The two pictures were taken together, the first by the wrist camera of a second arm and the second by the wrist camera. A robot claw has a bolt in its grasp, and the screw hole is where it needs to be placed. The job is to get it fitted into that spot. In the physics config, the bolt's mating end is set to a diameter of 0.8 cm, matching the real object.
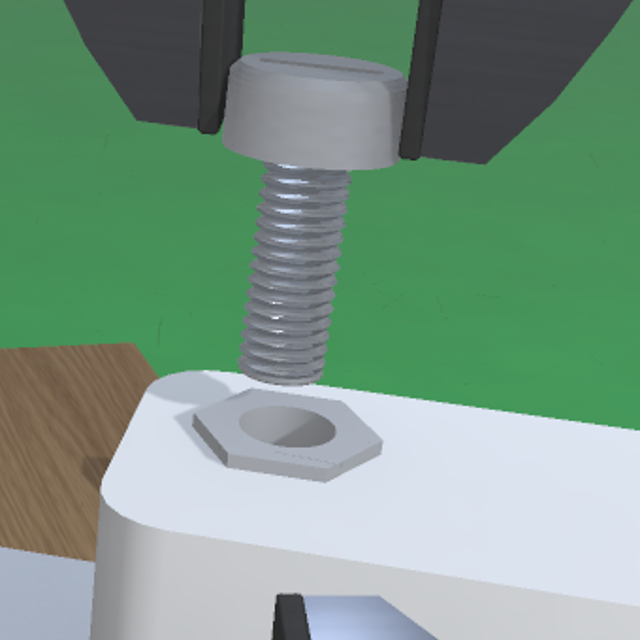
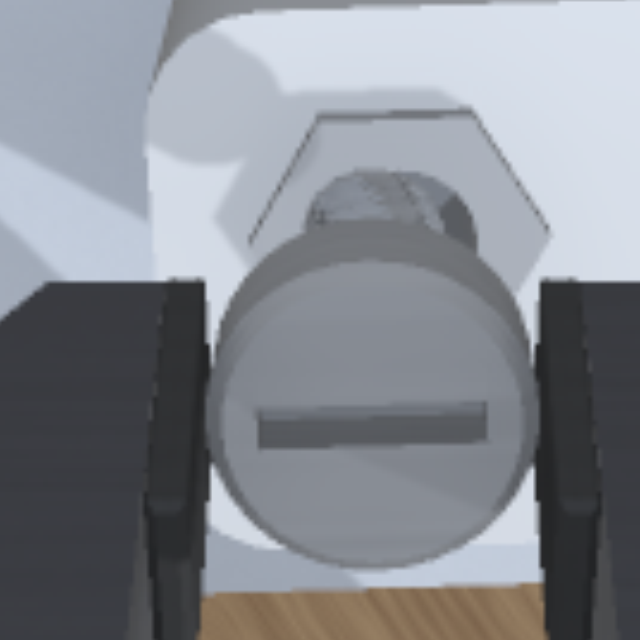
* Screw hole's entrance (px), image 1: [287, 426]
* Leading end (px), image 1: [279, 372]
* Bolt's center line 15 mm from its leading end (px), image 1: [302, 208]
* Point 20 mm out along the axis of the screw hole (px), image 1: [315, 212]
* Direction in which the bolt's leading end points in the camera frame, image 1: [-0.07, 0.90, 0.43]
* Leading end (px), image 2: [372, 234]
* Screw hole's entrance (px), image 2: [399, 242]
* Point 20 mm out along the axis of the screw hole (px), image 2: [403, 398]
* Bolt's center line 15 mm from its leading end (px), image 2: [372, 330]
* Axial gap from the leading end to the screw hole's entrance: 4 mm
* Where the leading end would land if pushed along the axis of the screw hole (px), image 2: [372, 206]
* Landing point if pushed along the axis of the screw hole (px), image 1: [274, 413]
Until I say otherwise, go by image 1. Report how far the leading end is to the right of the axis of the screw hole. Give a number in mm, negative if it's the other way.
-1
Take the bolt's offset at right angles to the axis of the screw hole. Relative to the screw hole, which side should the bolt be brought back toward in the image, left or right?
Right
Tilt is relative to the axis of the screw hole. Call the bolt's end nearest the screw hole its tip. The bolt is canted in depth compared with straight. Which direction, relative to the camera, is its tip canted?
Toward the camera
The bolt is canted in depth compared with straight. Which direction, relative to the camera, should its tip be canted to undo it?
Away from the camera
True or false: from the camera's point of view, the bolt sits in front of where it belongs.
False
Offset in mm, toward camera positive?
-2 mm
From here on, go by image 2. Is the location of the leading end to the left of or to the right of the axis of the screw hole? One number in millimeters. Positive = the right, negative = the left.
-2
